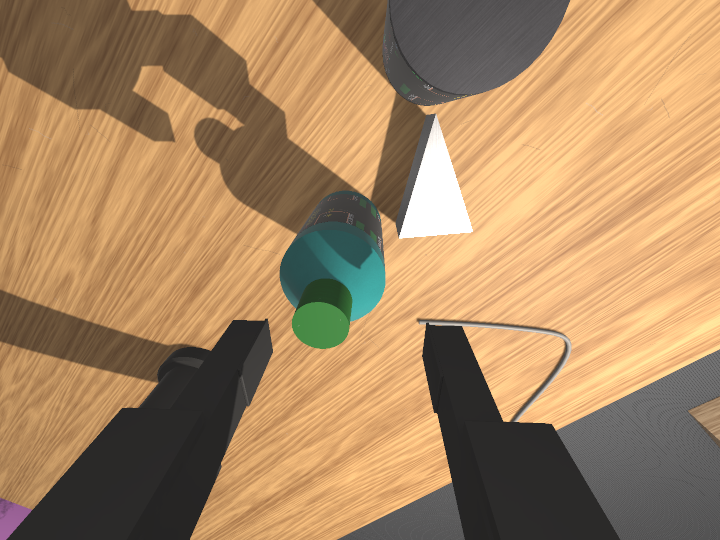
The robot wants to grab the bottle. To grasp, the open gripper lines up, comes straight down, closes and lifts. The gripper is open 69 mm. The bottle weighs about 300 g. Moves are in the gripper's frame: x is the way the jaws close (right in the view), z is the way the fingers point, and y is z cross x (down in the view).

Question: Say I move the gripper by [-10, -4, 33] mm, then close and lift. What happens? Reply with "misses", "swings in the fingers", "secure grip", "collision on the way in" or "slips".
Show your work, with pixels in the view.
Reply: Open fingertips: [271, 290] and [397, 292]
Their height above the table: 132 mm
Way in: clear.
The fingers overlap it by 23 mm from their tips.
Width at the pads: 27 mm
Once gripped, the pads press on it head-on.
Weight: about 300 g
Center of mass: [339, 251], 5 mm horizontally from the middle of where it's gripped
The pads can hold that.
Answer: secure grip

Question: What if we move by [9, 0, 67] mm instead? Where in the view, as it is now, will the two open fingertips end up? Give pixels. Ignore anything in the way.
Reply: [315, 269] and [421, 271]

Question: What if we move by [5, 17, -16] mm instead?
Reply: [275, 390] and [436, 396]

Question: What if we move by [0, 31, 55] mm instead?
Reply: [302, 318] and [406, 321]

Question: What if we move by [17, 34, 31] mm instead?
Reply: [323, 347] and [439, 351]

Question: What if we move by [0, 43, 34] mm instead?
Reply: [296, 355] and [408, 359]

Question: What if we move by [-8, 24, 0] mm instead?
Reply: [261, 374] and [403, 378]

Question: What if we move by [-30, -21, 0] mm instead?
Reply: [194, 294] and [356, 298]

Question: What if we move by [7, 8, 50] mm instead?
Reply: [308, 293] and [420, 296]
